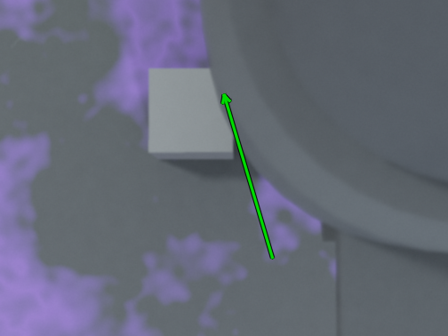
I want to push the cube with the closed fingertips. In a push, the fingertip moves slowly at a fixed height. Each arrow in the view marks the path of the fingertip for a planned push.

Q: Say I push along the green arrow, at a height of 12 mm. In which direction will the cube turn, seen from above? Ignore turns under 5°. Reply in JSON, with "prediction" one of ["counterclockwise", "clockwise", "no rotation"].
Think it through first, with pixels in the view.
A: The push goes from (272, 257) to (224, 95).
In the view, it goes mostly up.
The center of mass is at (193, 116).
The push's line passes right of the center of mass.
Pushing up, right of the center of mass, turns it counterclockwise.
Answer: {"prediction": "counterclockwise"}
